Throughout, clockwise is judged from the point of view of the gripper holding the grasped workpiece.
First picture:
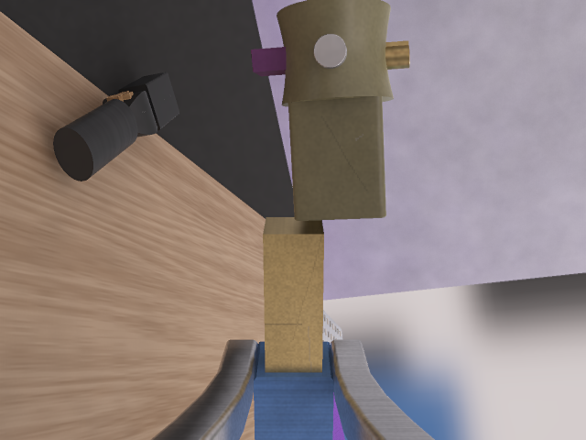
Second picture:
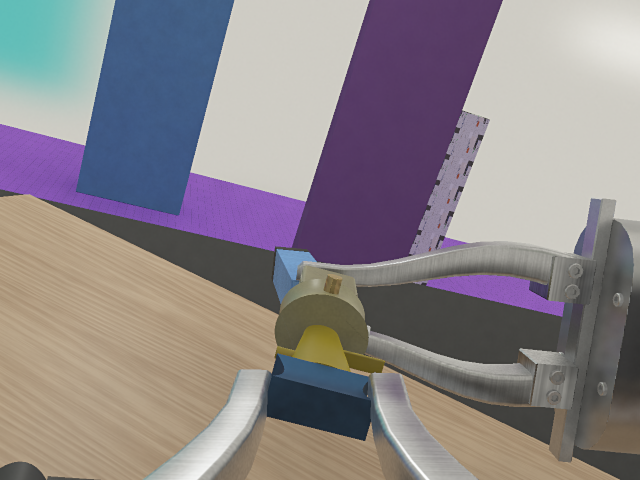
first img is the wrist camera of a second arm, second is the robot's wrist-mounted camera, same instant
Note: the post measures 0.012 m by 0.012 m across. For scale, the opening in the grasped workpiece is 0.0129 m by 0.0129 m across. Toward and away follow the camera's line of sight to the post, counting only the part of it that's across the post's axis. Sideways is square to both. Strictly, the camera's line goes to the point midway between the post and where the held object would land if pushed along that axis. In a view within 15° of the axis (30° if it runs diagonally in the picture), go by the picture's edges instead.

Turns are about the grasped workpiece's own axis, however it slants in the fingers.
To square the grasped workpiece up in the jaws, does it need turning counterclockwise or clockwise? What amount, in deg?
Counterclockwise, 13°
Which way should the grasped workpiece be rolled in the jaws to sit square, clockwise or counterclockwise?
Counterclockwise
